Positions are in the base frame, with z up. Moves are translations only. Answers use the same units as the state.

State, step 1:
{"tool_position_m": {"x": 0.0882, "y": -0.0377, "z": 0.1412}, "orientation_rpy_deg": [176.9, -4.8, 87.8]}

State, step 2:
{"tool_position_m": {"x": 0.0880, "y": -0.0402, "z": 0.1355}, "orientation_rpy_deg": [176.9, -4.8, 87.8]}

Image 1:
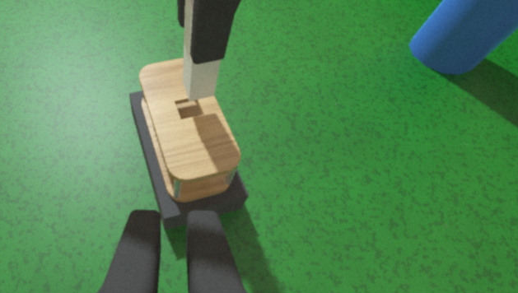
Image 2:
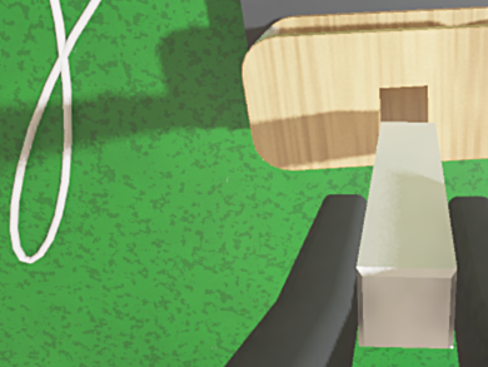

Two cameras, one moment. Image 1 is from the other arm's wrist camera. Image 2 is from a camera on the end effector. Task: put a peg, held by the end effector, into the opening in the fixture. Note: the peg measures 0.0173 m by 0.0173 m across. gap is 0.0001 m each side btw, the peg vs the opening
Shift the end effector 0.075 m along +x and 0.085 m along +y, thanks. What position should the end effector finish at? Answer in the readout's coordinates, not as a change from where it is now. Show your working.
Now at {"x": 0.0880, "y": -0.0402, "z": 0.1355}
Move by {"x": 0.0750, "y": 0.0850, "z": 0.0000}
x: 0.0880 + 0.0750 = 0.1630
y: -0.0402 + 0.0850 = 0.0448
z: 0.1355 + 0.0000 = 0.1355
Answer: {"x": 0.1630, "y": 0.0448, "z": 0.1355}
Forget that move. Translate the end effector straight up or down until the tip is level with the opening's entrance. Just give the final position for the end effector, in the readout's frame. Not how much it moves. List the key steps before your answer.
Now at {"x": 0.0880, "y": -0.0402, "z": 0.1355}
Move by {"x": 0.0000, "y": 0.0000, "z": -0.0188}
x: 0.0880 + 0.0000 = 0.0880
y: -0.0402 + 0.0000 = -0.0402
z: 0.1355 - 0.0188 = 0.1167
Answer: {"x": 0.0880, "y": -0.0402, "z": 0.1167}
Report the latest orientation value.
[176.9, -4.8, 87.8]
